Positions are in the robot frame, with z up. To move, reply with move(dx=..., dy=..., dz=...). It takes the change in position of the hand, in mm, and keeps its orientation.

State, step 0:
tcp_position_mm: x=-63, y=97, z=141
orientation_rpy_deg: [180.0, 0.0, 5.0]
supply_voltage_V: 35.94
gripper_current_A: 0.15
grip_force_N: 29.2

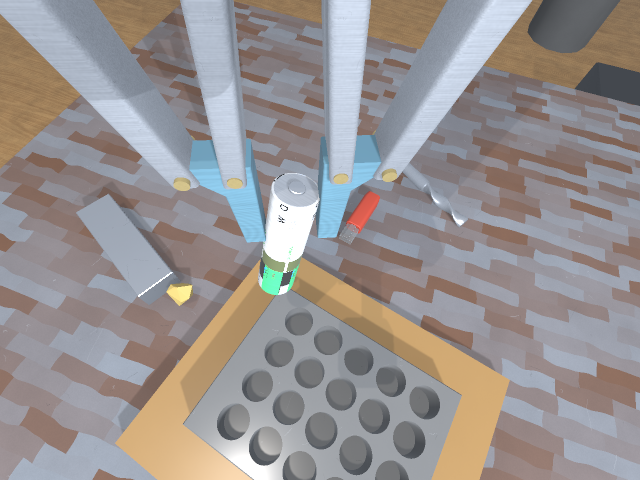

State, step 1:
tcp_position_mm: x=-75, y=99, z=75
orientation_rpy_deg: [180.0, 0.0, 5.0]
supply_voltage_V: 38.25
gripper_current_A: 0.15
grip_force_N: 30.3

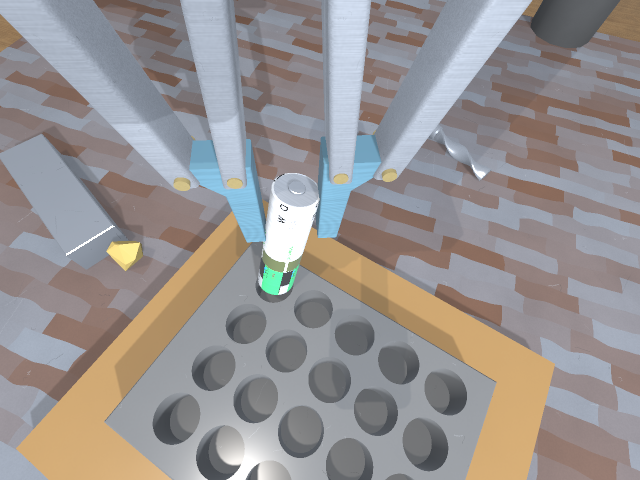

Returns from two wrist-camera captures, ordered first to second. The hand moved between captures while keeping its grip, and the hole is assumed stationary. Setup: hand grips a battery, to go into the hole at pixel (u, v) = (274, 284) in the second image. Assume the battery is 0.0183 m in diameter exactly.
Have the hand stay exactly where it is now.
move(dx=0, dy=0, dz=0)
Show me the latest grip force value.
30.3 N
